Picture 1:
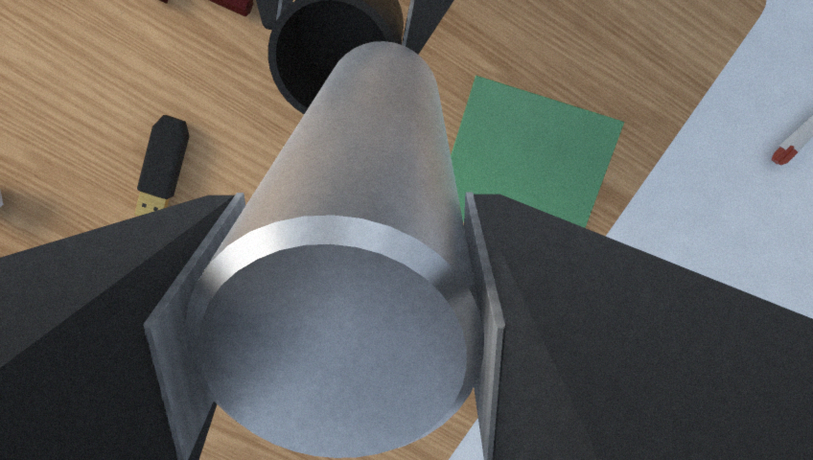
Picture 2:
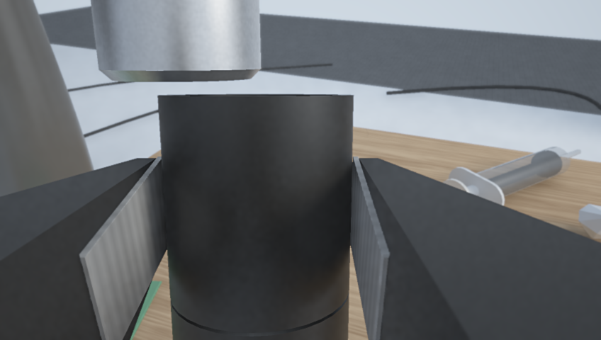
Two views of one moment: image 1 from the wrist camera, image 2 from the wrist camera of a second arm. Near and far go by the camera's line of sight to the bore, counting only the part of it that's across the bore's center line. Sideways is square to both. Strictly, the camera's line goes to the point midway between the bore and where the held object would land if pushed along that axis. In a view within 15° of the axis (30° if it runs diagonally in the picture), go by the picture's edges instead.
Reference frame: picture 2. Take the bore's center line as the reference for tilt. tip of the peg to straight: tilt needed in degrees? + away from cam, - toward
-4°
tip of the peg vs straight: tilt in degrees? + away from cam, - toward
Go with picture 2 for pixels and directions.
+4°
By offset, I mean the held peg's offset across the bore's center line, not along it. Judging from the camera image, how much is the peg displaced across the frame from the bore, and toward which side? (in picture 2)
14 mm toward the left
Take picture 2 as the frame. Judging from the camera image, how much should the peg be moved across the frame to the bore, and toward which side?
14 mm toward the right
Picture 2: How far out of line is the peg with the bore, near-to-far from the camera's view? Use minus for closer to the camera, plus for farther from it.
+9 mm
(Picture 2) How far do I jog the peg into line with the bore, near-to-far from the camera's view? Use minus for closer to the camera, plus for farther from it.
-9 mm
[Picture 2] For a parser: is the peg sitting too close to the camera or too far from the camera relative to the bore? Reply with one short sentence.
It is too far from the camera.
